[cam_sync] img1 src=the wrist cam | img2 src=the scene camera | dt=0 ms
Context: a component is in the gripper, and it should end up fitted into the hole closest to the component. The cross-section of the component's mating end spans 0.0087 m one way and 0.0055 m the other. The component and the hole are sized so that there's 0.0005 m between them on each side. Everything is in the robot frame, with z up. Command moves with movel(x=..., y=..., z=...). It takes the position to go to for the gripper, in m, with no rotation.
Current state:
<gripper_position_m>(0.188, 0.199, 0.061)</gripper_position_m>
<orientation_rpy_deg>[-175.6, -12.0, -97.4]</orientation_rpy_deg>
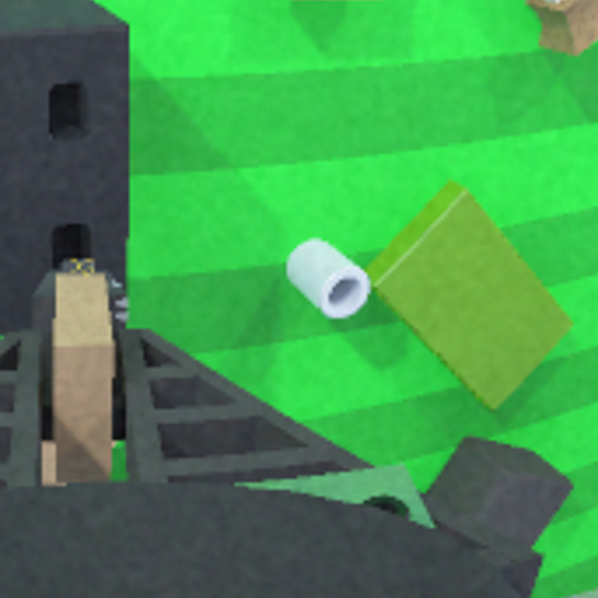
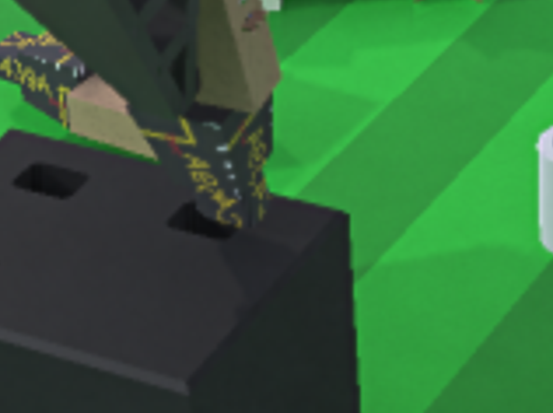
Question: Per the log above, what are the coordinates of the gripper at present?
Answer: (0.188, 0.199, 0.061)
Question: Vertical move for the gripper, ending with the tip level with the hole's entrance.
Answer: movel(x=0.188, y=0.199, z=0.058)
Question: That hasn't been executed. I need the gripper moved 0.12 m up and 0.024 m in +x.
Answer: movel(x=0.212, y=0.199, z=0.181)
